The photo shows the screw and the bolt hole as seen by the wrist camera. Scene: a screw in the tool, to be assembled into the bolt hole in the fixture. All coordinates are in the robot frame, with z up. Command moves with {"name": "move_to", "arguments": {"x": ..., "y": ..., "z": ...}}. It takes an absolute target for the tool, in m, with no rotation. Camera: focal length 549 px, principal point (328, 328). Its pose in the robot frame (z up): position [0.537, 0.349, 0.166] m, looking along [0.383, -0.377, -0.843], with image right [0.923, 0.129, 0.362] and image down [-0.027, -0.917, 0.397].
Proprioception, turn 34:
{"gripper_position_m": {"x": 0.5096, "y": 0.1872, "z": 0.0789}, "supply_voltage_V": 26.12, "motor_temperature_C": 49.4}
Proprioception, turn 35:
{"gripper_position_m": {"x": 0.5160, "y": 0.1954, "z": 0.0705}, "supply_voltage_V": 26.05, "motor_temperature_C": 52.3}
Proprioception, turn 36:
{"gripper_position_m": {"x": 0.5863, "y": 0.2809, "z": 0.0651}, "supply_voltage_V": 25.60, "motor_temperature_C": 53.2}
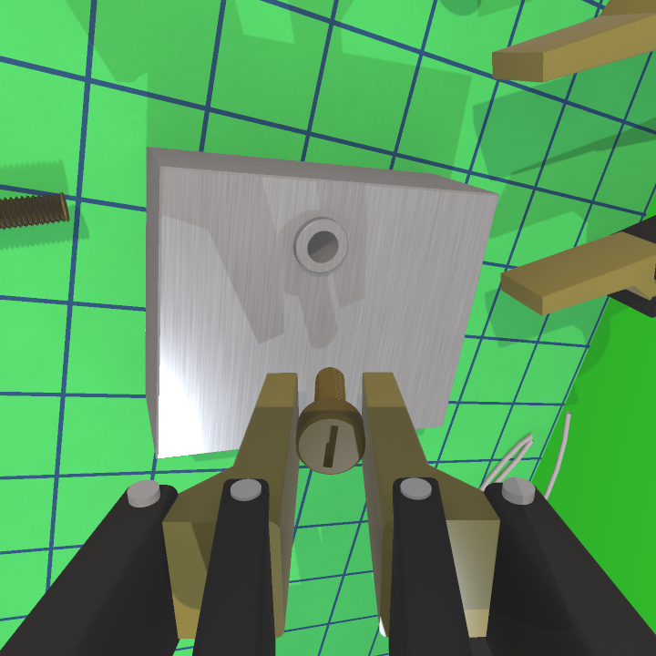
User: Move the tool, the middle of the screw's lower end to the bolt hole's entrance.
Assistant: {"name": "move_to", "arguments": {"x": 0.5826, "y": 0.3153, "z": 0.0573}}

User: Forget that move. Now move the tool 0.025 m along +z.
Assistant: {"name": "move_to", "arguments": {"x": 0.5863, "y": 0.2809, "z": 0.0901}}

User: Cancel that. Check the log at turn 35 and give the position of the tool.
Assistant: {"x": 0.5160, "y": 0.1954, "z": 0.0705}

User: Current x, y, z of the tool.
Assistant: {"x": 0.5863, "y": 0.2809, "z": 0.0651}
